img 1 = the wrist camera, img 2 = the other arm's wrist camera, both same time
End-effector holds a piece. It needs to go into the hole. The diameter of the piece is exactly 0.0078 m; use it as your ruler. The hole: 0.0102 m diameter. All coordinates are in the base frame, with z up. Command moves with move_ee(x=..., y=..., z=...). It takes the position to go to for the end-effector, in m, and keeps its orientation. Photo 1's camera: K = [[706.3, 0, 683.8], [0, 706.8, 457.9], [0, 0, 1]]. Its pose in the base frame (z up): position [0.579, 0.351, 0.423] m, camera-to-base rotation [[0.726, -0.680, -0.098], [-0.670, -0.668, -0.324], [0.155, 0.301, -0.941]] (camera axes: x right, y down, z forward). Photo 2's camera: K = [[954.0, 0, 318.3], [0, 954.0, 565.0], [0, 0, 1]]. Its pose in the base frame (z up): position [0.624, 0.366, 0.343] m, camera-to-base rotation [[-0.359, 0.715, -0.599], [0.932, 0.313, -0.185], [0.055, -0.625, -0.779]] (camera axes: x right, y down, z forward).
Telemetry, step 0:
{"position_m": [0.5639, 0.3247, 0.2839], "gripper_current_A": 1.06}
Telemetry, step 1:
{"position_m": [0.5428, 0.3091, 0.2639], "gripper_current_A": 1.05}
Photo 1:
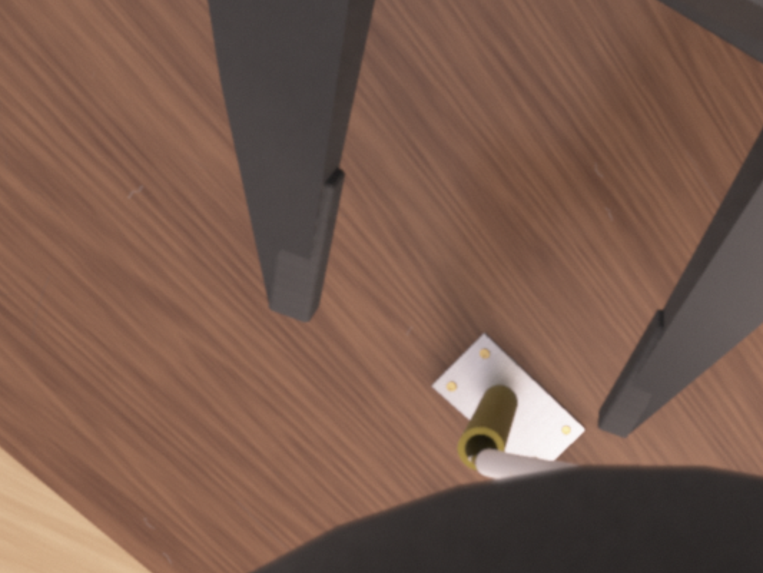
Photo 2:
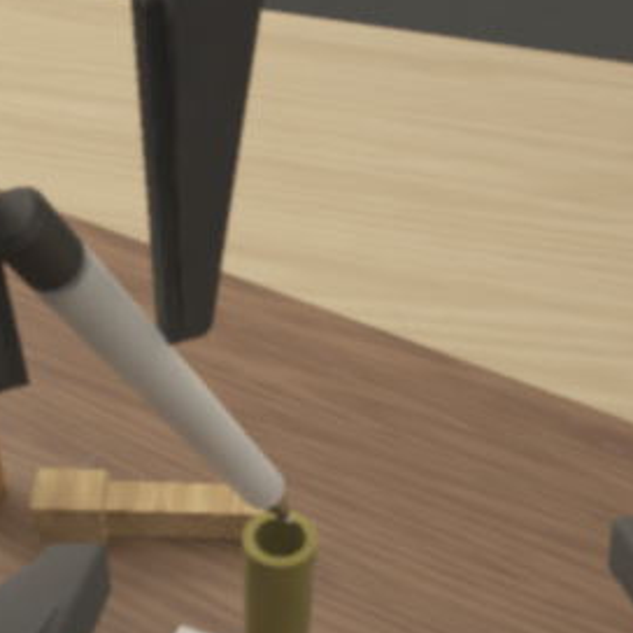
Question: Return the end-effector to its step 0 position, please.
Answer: move_ee(x=0.5639, y=0.3247, z=0.2839)

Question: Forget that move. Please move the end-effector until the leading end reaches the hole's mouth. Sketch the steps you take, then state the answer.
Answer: Now at [0.5428, 0.3091, 0.2639]
Move by [0.0045, -0.0005, -0.0003]
x: 0.5428 + 0.0045 = 0.5473
y: 0.3091 - 0.0005 = 0.3086
z: 0.2639 - 0.0003 = 0.2636
=> move_ee(x=0.5473, y=0.3086, z=0.2636)

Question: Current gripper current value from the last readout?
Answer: 1.05 A
